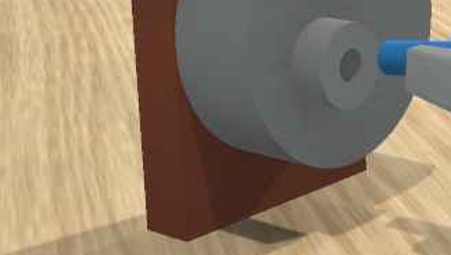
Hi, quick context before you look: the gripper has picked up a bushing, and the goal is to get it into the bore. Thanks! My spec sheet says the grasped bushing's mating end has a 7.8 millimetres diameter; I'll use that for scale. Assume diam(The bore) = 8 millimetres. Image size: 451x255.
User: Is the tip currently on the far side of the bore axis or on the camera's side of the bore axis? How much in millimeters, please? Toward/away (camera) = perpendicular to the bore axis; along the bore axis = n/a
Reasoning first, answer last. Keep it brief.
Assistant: Tip at (388, 58), bore at (351, 66)
Gap along the axis ≈ 6.8 mm
Pushed straight in, it lands at (365, 54)
Its miss has a component of 12.0 px away from the camera
Scale that way ≈ 2.77 px/mm
Offset = 12.0 / 2.77 = 4.3 mm
Final answer: Far side, 4.3 mm
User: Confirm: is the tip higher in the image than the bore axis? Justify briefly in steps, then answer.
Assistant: Tip at (388, 58), bore at (351, 66)
Gap along the axis ≈ 6.8 mm
Pushed straight in, it lands at (365, 54)
Its miss has a component of 14.2 px up in the image
Scale that way ≈ 4.37 px/mm
Offset = 14.2 / 4.37 = 3.2 mm
Final answer: Yes
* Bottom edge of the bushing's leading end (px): (387, 75)
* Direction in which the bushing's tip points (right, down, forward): [-0.76, -0.01, 0.65]
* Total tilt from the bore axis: 7 degrees
